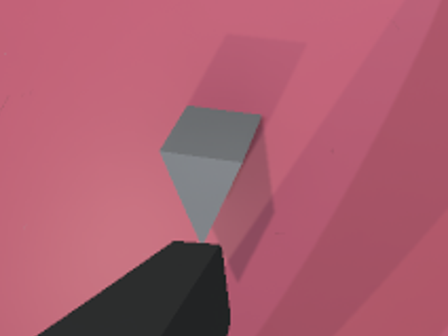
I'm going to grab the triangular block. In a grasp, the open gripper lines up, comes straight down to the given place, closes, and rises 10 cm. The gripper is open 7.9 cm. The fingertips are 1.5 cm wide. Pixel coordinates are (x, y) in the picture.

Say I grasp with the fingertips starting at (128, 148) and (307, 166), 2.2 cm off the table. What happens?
It's held firmly, and lifts cleanly.
